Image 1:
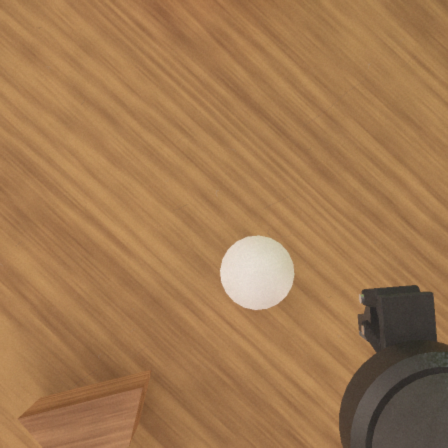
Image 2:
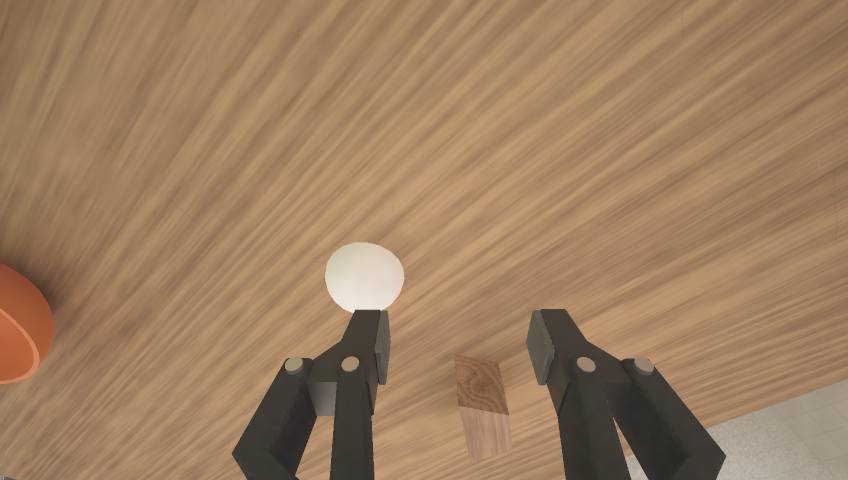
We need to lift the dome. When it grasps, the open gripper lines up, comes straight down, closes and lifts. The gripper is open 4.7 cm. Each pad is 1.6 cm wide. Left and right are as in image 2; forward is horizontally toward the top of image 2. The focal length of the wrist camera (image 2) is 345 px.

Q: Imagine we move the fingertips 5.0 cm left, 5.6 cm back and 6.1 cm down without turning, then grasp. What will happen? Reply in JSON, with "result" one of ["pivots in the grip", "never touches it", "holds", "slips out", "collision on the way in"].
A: {"result": "never touches it"}
